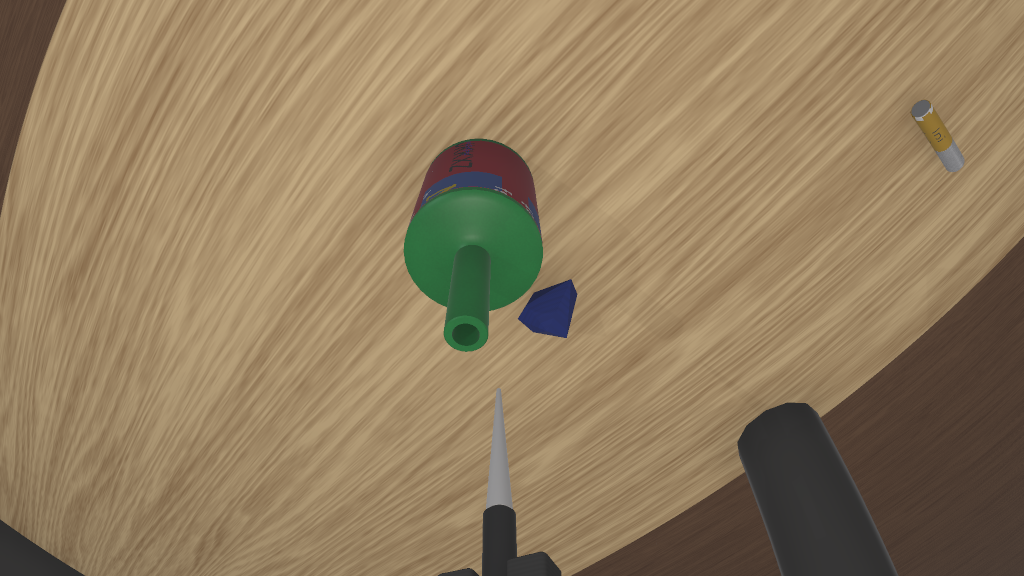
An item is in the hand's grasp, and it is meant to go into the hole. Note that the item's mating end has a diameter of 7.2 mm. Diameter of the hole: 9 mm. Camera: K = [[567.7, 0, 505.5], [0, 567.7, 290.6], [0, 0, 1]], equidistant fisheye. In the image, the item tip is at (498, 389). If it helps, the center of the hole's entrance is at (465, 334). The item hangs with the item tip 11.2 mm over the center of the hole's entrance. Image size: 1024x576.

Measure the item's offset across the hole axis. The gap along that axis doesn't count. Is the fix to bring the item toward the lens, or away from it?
Toward the lens, 13.1 mm.
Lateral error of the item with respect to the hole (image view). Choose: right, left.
Right
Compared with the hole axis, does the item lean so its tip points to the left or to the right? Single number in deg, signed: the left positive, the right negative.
0
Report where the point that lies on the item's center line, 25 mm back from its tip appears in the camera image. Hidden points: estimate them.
(499, 447)
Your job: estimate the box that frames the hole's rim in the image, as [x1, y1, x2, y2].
[452, 323, 479, 345]
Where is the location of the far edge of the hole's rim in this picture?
(465, 345)
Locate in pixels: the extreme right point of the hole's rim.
(479, 335)
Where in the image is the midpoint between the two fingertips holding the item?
(498, 573)
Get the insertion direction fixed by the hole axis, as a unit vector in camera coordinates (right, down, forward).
[-0.01, -0.53, 0.85]
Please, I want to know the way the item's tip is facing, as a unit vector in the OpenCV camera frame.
[-0.01, -0.54, 0.84]
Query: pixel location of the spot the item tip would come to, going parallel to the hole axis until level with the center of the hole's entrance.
(498, 367)
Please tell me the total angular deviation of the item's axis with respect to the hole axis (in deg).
1
